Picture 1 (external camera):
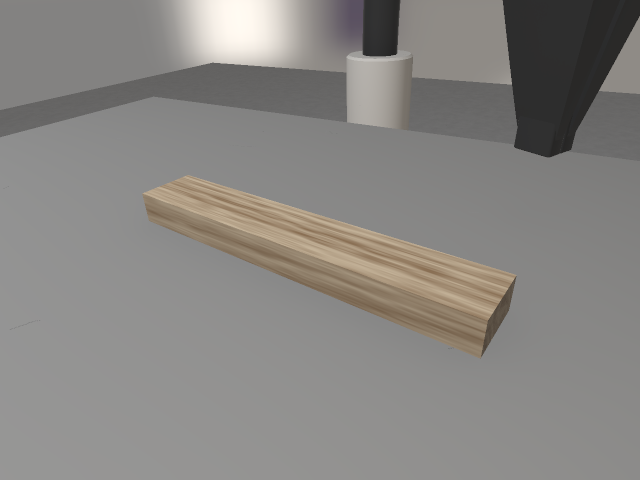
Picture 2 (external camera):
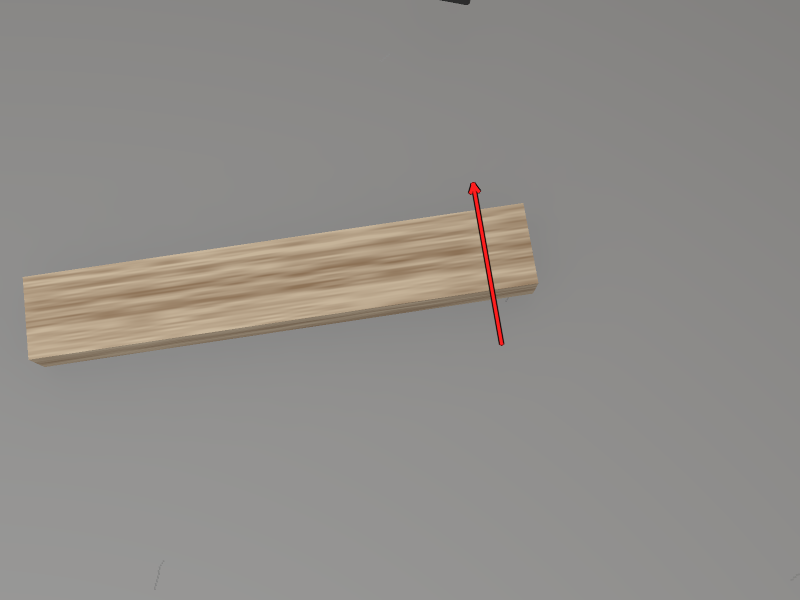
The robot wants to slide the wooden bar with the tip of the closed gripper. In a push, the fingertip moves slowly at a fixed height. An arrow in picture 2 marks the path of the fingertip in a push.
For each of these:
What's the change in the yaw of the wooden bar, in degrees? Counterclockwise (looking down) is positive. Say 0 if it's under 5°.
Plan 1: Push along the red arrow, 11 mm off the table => 26
